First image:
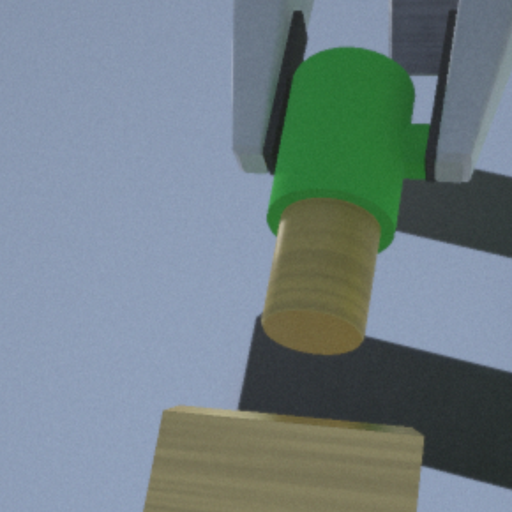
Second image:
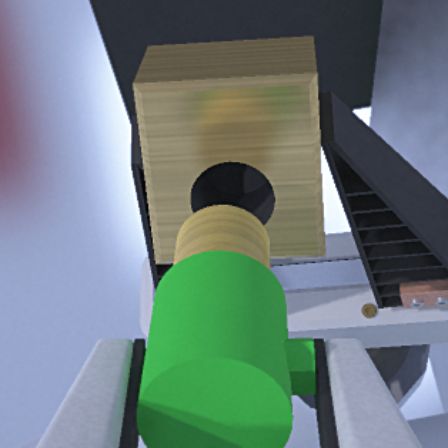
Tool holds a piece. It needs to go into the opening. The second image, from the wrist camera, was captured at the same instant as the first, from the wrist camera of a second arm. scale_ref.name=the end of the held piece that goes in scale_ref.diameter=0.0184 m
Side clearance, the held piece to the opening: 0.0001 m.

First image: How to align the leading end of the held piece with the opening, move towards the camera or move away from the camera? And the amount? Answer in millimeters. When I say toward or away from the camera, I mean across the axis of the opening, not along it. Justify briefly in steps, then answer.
The first image: tip at [312, 333], opening at [298, 448]
The second image: tip at [223, 243], opening at [232, 200]
Let g be the gap along the axis, d the offset away from the first image's camera, and s the offset to the right in the first image
s ≈ -0.4 mm
In the first image it looks 20.2 mm out along the axis: 0.95 g - 0.32 d = 20.2
In the second image it looks 8.7 mm out along the axis: 0.46 g - 0.85 d - 0.26 s = 8.7
Solving: g = 21.8 mm, d = 1.7 mm
So: 1.7 mm towards
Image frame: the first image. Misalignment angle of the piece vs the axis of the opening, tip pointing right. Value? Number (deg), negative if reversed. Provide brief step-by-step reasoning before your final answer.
Tip at [312, 333]
50 mm back along its center line: [353, 93]
If it were straight, that would be at [346, 99]
The difference has a component of 5.8 px right
At about 5.24 px/mm, that's 5.8 / 5.24 = 1.1 mm
Its tail end leans asin(1.1 / 50) = 1° that way, so its tip points left
So: -1
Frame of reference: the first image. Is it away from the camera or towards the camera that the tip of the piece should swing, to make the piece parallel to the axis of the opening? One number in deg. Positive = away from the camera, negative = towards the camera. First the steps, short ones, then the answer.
Tip at [312, 333]
50 mm back along its center line: [353, 93]
If it were straight, that would be at [346, 99]
The difference has a component of 7.1 px towards the camera
At about 3.78 px/mm, that's 7.1 / 3.78 = 1.9 mm
Its tail end leans asin(1.9 / 50) = 2° that way, so its tip points away from the camera
So: -2
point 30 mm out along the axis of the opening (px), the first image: [321, 288]
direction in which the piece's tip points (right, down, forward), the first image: [-0.17, 0.95, -0.25]
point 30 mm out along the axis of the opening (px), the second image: [225, 272]
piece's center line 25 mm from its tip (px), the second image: [219, 319]
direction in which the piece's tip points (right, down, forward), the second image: [0.02, -0.41, 0.91]
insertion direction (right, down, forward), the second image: [0.05, -0.38, 0.92]
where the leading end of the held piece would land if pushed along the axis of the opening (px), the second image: [228, 192]
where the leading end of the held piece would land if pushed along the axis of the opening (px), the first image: [294, 451]
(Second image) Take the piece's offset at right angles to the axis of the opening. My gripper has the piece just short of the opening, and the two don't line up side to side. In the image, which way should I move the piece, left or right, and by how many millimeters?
Right, 1.0 mm
